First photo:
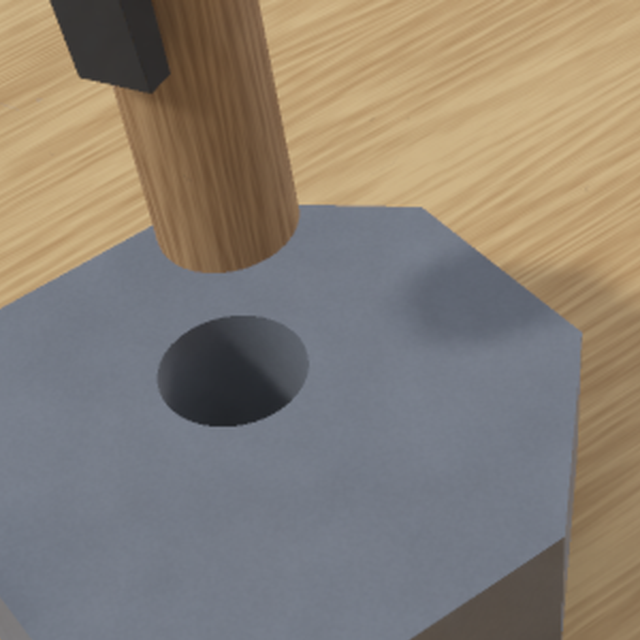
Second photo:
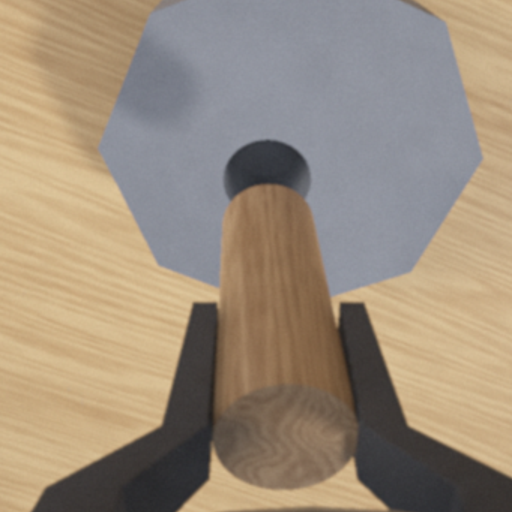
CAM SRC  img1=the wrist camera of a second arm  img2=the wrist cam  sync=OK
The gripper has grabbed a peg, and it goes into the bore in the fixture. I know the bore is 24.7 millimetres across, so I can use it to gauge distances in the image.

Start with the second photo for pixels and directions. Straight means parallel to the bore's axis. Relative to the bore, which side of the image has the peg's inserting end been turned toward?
Left

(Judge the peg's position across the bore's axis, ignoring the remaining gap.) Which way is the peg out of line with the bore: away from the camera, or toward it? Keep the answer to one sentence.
It is out of line toward the camera.

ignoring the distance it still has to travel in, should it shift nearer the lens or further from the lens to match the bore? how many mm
further from the lens, 4.4 mm

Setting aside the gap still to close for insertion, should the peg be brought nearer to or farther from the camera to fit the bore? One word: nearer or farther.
farther

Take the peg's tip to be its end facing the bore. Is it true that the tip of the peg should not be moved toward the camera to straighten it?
Yes

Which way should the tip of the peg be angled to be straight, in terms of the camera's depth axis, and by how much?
Away from the camera, 1.7°

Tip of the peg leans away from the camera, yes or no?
No
